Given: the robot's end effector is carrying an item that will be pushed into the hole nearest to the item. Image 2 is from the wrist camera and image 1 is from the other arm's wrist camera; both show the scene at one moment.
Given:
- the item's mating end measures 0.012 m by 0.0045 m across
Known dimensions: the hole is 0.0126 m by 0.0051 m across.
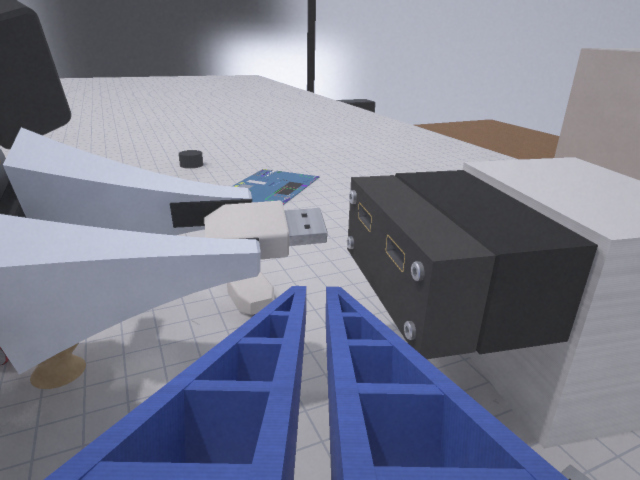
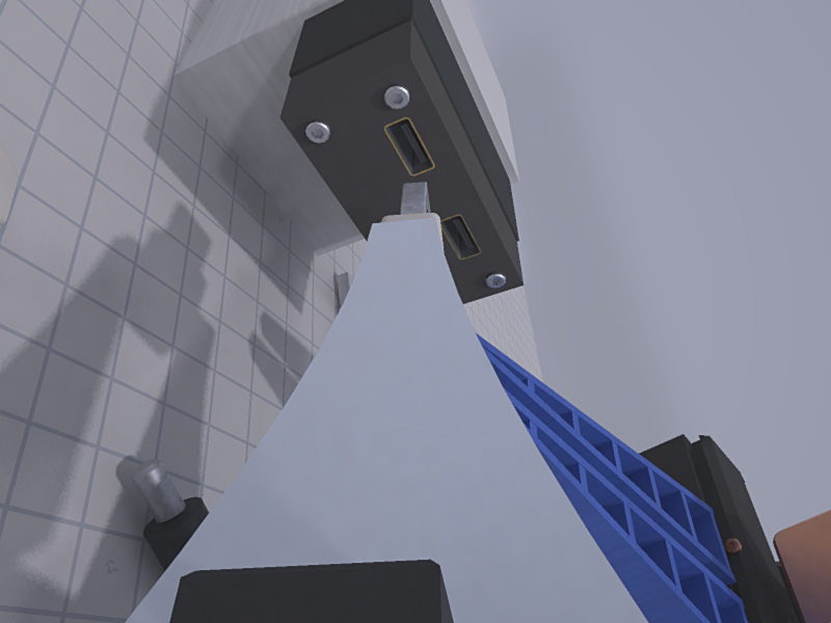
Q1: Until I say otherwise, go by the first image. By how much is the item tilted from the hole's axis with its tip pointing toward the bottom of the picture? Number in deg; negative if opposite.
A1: -1

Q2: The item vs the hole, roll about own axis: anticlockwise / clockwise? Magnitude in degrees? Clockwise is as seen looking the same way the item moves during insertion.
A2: 19° clockwise

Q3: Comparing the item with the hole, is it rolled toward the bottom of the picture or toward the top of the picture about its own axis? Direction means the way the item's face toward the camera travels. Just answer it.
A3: down

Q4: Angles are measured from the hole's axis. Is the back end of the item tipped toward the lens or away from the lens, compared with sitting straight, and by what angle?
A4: Away from the lens, 2°

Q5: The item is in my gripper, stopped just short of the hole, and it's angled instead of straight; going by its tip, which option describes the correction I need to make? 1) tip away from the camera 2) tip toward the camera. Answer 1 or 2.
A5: 1

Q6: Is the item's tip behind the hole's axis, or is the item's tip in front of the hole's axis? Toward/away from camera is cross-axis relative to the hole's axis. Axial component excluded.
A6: in front
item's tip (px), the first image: (323, 224)
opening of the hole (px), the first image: (364, 216)
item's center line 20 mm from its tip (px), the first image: (259, 230)
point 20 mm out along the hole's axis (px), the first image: (305, 221)
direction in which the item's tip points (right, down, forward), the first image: [0.98, -0.09, 0.18]
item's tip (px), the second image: (418, 207)
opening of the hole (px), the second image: (410, 147)
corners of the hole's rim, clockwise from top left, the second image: (384, 127), (407, 117), (434, 166), (412, 175)
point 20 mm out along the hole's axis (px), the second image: (408, 209)
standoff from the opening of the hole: 14.9 mm
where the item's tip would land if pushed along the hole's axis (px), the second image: (418, 162)
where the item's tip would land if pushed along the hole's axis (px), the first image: (368, 221)
